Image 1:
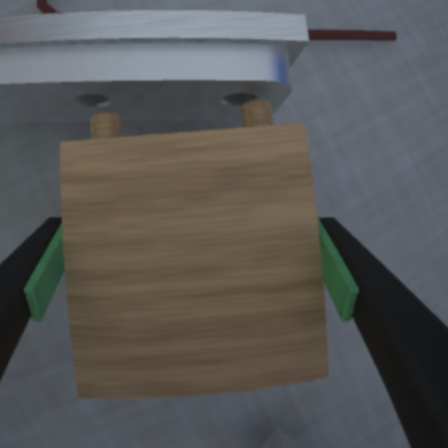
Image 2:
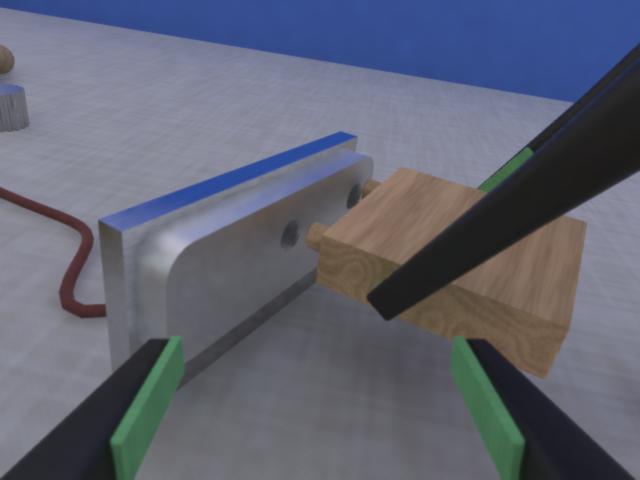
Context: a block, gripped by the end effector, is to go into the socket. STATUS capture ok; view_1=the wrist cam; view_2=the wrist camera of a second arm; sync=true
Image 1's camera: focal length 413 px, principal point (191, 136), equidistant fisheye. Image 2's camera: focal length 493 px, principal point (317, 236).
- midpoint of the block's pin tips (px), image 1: (180, 109)
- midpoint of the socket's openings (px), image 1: (166, 99)
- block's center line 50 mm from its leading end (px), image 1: (195, 298)
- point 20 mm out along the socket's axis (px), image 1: (166, 171)
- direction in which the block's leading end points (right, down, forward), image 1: [-0.08, -0.97, 0.24]
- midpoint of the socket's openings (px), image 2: (325, 214)
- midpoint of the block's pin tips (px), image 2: (340, 209)
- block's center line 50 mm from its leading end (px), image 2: (486, 261)
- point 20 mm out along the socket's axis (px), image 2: (378, 235)
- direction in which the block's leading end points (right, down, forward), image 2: [-0.87, -0.33, 0.37]
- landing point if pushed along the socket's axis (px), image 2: (332, 206)
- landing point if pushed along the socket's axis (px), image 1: (180, 97)
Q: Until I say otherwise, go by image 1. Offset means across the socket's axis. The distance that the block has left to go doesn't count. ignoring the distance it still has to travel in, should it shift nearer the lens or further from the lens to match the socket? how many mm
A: further from the lens, 1.7 mm
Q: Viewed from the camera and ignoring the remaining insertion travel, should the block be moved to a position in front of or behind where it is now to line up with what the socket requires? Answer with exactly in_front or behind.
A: behind
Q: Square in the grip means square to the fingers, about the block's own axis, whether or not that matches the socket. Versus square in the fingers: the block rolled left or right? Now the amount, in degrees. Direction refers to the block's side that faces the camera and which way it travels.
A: 0°
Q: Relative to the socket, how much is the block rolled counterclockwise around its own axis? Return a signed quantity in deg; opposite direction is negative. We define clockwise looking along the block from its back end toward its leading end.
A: 3
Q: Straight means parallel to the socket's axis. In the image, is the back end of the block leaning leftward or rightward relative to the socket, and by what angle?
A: Rightward, 3°
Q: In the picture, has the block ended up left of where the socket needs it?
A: No
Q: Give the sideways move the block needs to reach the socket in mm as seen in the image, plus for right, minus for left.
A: -3.9 mm
